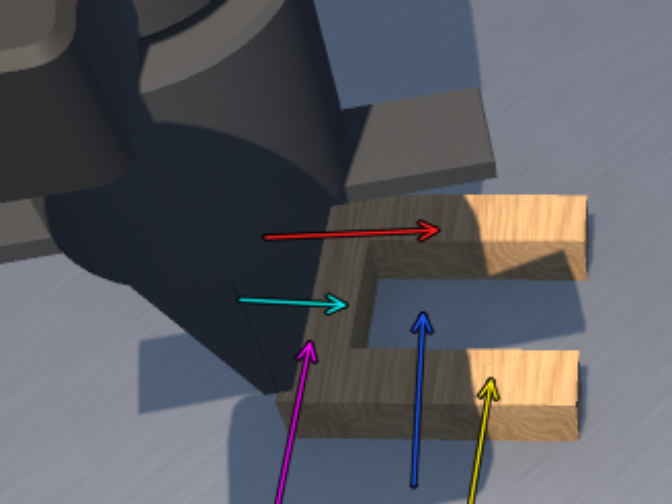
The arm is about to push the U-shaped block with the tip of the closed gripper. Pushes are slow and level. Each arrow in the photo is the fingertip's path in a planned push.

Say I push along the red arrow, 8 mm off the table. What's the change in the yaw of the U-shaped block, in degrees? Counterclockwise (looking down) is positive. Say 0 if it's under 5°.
-32
